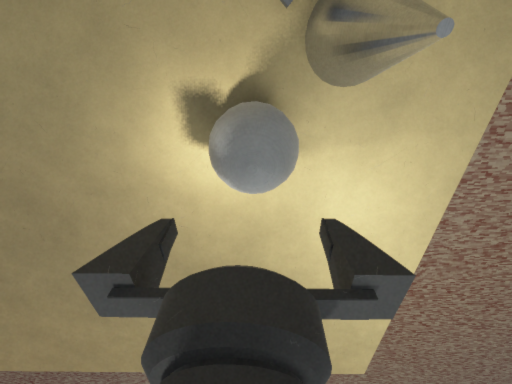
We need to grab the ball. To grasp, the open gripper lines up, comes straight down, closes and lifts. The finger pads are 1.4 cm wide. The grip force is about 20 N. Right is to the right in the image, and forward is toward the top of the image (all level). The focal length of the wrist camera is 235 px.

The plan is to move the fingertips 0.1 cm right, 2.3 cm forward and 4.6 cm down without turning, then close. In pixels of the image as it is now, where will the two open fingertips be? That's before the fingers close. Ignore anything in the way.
(189, 167) and (313, 167)

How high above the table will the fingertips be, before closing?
4.6 cm

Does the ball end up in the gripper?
Yes

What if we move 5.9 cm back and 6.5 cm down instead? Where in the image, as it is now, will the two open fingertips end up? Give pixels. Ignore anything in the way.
(204, 228) and (299, 228)

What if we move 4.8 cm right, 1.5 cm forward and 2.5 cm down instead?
(245, 189) and (380, 189)

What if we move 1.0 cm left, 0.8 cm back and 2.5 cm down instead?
(175, 213) and (299, 212)
